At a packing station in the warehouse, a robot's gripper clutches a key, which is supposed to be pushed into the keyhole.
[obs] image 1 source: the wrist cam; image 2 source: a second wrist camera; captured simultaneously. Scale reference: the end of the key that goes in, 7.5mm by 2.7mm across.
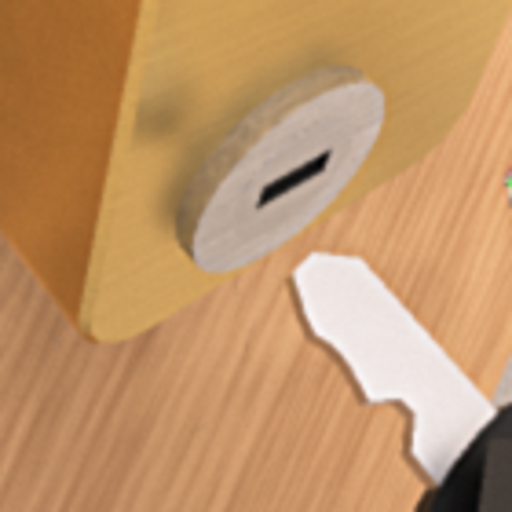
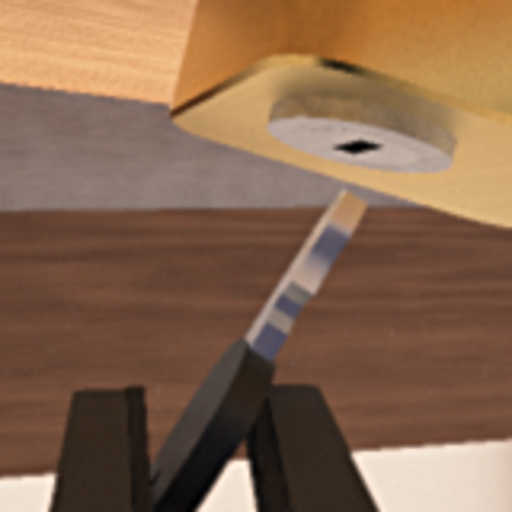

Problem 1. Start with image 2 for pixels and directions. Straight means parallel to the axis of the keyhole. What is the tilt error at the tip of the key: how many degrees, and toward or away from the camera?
2° toward the camera

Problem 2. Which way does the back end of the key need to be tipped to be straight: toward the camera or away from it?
The back end needs to be tipped toward the camera.

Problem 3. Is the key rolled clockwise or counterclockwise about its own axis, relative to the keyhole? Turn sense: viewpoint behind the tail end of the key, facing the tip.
Counterclockwise

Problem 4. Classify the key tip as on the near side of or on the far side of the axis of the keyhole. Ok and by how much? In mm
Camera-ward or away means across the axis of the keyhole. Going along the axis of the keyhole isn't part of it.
Near side, 4.8 mm

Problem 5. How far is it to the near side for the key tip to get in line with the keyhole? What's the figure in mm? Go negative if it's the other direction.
-4.8

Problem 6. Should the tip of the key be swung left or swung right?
It should be swung left.
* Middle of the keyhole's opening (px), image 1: [294, 178]
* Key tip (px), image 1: [298, 266]
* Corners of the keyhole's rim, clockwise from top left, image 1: [262, 186], [332, 147], [324, 170], [255, 210]
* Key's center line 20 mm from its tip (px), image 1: [465, 455]
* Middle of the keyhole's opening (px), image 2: [357, 146]
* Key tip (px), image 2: [354, 197]
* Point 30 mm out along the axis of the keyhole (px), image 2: [298, 407]
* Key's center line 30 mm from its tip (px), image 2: [205, 432]
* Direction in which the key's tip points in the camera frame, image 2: [0.54, -0.84, 0.02]
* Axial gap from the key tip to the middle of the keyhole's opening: 6.7 mm
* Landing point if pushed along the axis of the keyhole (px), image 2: [368, 138]
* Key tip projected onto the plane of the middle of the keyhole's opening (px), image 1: [248, 211]

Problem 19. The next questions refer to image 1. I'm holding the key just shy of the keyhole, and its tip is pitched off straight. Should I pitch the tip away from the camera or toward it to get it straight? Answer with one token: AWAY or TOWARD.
AWAY

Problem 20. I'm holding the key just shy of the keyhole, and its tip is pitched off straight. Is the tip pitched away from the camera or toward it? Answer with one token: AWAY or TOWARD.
TOWARD
